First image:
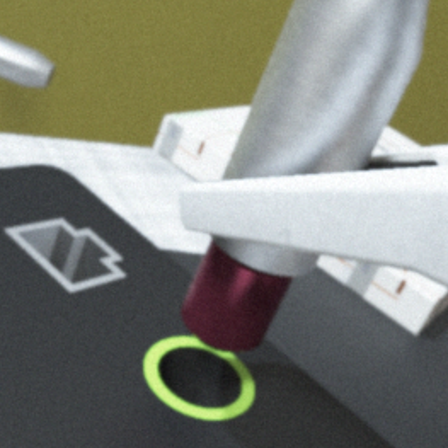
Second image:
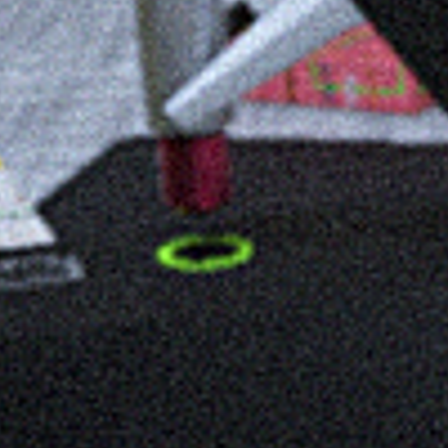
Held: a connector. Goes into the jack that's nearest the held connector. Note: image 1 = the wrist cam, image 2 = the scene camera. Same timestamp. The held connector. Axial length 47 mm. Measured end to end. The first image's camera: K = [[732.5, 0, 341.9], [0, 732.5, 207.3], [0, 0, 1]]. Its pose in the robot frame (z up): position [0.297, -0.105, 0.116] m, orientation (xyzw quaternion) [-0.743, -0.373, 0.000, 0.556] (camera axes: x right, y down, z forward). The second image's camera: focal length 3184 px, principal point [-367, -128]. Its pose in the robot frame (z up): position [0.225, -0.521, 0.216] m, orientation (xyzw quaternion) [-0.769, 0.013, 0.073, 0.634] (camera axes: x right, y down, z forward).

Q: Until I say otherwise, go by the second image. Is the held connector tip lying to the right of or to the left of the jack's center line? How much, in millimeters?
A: Left, 0.2 mm

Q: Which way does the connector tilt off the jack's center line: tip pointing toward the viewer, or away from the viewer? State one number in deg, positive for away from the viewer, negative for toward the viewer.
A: 0

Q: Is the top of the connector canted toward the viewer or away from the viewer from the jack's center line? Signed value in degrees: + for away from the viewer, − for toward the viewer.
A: 0
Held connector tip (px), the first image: [218, 332]
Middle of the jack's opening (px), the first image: [200, 376]
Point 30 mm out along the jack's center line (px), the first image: [294, 174]
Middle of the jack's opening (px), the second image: [205, 251]
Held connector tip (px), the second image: [199, 208]
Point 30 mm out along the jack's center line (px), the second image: [186, 66]
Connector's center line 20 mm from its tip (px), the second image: [187, 84]
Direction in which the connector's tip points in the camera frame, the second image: [0.13, 0.97, 0.18]
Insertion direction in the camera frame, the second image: [0.13, 0.97, 0.18]
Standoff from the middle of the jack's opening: 7.2 mm
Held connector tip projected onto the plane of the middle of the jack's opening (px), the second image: [204, 252]
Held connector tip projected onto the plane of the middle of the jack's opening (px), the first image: [198, 375]
